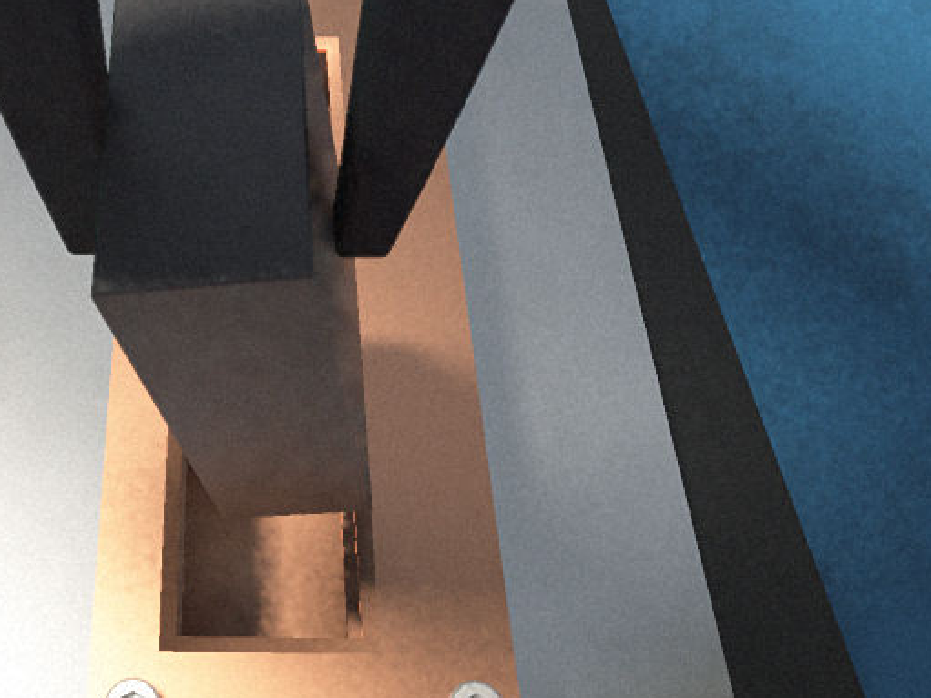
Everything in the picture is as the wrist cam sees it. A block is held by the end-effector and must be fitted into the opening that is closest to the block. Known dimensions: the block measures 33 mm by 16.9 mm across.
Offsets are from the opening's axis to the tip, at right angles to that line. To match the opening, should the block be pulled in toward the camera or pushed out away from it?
Pulled in
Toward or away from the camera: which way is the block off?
Away from the camera
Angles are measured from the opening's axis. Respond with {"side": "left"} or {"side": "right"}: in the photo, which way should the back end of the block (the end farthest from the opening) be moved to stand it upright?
{"side": "right"}
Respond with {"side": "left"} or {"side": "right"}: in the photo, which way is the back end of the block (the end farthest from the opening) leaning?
{"side": "left"}
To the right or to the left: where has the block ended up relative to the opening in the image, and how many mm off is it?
To the right, 2.0 mm
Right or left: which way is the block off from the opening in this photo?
It's off to the right.
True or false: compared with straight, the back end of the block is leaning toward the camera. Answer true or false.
true
